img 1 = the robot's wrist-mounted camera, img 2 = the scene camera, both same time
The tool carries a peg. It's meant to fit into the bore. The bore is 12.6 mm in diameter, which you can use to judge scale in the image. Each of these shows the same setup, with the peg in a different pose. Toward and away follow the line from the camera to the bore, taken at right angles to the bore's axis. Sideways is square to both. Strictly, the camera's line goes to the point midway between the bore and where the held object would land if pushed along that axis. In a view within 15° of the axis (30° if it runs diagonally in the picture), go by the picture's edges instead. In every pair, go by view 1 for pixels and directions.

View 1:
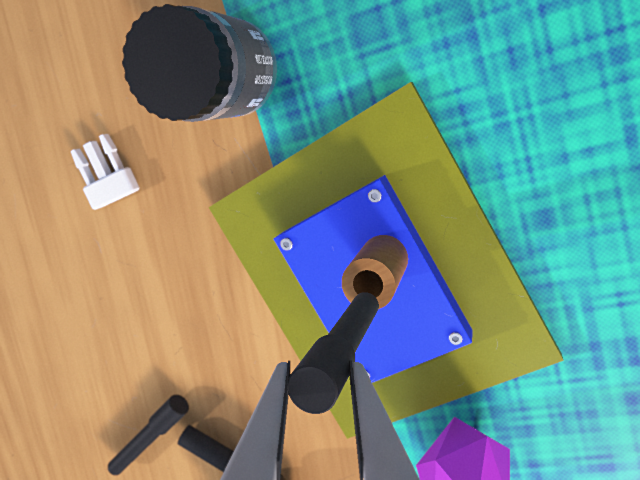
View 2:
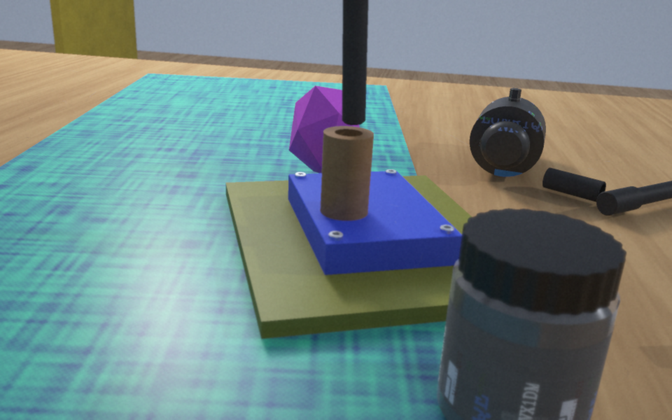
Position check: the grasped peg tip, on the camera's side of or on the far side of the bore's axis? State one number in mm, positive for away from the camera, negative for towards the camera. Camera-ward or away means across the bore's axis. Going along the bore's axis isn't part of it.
6.7
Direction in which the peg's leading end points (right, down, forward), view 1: [0.26, -0.18, 0.95]

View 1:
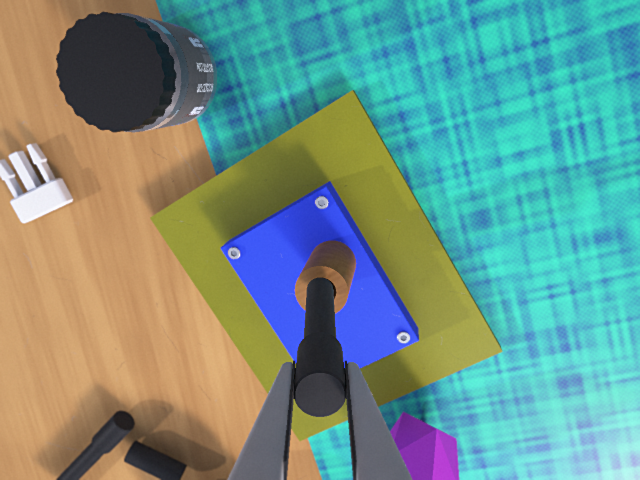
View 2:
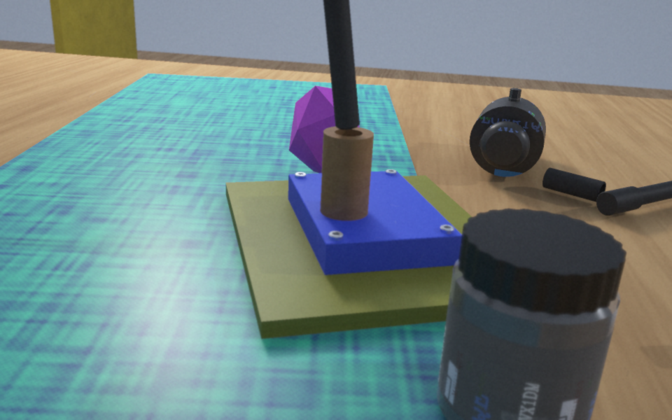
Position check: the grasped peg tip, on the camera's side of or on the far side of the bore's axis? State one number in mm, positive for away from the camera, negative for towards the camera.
-2.1
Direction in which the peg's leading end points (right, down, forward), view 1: [0.00, -0.27, 0.96]
